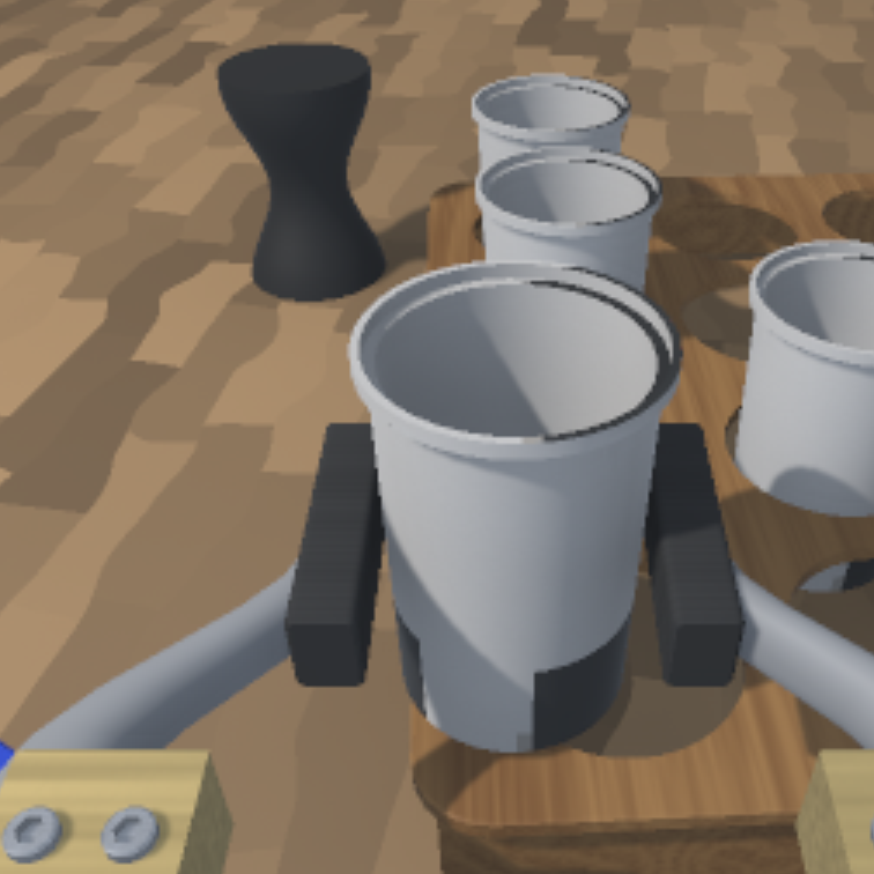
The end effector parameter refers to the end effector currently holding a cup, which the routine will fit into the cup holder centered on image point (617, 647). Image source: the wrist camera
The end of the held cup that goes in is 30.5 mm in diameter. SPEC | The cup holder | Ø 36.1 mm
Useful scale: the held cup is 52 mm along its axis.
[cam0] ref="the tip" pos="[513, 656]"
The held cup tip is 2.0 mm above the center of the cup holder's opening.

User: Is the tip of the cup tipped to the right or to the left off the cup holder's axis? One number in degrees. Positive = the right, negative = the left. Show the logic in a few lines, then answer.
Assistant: Tip at [513, 656]
50 mm back along its center line: [515, 354]
If it were straight, that would be at [512, 354]
The difference has a component of 3.2 px to the right
At about 9.2 px/mm, that's 3.2 / 9.2 = 0.3 mm
Its rear end leans asin(0.3 / 50) = 0° that way
=> 0
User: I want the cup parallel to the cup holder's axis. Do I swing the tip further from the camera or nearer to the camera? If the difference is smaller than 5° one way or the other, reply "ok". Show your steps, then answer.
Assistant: If it were straight, the cup would be seen about 40° from end-on
It's seen about 40° from end-on
Its rear end leans 40 - 40 = 0°
=> ok
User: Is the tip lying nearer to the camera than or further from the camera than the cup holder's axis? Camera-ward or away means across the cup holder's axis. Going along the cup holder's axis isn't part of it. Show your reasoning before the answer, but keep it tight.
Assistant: Tip at [513, 656], cup holder at [617, 647]
Gap along the axis ≈ 2.0 mm
Pushed straight in, it lands at [513, 665]
Its miss has a component of 24.3 px nearer to the camera
Scale that way ≈ 5.65 px/mm
Offset = 24.3 / 5.65 = 4.3 mm
=> Nearer
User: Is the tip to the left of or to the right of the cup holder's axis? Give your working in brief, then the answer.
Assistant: Tip at [513, 656], cup holder at [617, 647]
Gap along the axis ≈ 2.0 mm
Pushed straight in, it lands at [513, 665]
Its miss has a component of 103.5 px to the left
Scale that way ≈ 7.15 px/mm
Offset = 103.5 / 7.15 = 14.5 mm
=> Left
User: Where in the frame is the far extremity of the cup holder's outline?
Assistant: [617, 556]
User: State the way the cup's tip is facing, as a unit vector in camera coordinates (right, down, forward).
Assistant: [-0.01, 0.80, 0.60]
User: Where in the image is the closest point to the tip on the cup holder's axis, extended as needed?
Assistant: [618, 638]
